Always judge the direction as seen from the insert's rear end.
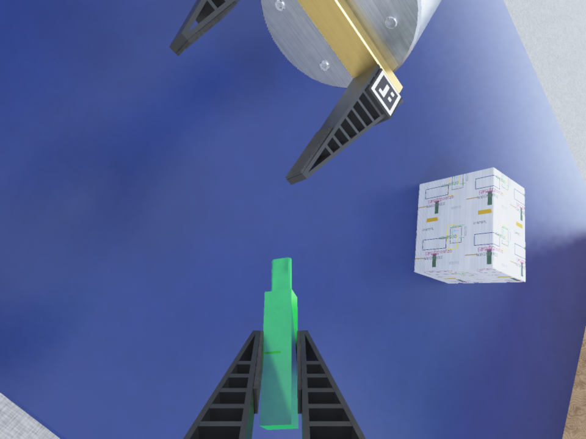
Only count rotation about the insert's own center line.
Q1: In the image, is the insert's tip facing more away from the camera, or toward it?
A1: away

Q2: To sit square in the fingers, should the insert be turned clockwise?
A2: yes
